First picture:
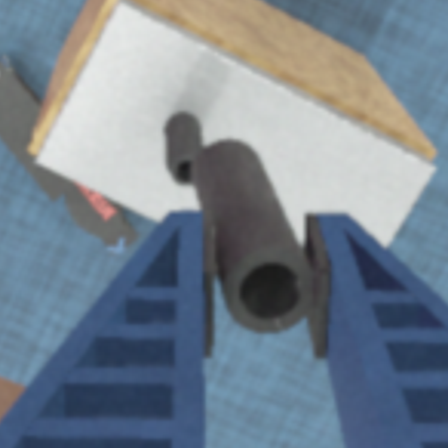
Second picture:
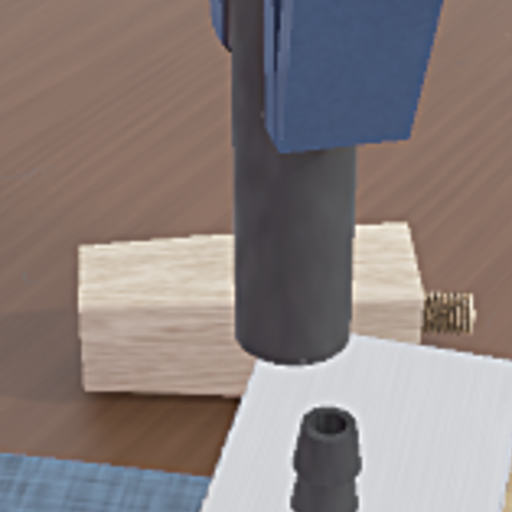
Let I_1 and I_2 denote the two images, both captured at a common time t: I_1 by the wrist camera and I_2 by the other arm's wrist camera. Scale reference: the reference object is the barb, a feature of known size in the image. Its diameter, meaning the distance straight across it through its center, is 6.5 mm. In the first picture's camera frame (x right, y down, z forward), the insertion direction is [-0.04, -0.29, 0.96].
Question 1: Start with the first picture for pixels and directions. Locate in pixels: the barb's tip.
[186, 171]
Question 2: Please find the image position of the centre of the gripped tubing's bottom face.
[227, 172]
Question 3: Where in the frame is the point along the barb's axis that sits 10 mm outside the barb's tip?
[189, 195]
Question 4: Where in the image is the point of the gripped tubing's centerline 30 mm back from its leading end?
[259, 260]
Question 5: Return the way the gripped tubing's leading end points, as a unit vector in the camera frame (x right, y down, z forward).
[-0.10, -0.29, 0.95]
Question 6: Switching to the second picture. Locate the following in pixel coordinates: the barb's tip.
[329, 423]
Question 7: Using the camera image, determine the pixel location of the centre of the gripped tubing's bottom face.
[292, 335]
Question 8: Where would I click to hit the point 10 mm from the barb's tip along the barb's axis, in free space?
[334, 334]
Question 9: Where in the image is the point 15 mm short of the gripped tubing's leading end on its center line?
[294, 188]
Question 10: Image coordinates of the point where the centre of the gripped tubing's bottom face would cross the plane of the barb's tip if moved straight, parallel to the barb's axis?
[290, 389]
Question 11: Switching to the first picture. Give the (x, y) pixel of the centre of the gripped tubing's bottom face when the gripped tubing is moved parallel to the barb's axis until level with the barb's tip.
[224, 158]
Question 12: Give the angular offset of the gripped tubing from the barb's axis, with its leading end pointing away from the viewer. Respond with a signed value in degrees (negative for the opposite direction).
-1
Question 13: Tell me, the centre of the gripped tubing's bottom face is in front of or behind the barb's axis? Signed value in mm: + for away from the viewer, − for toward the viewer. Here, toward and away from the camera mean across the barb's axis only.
-1
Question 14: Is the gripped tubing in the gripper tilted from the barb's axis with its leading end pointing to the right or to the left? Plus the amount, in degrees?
left, 3°
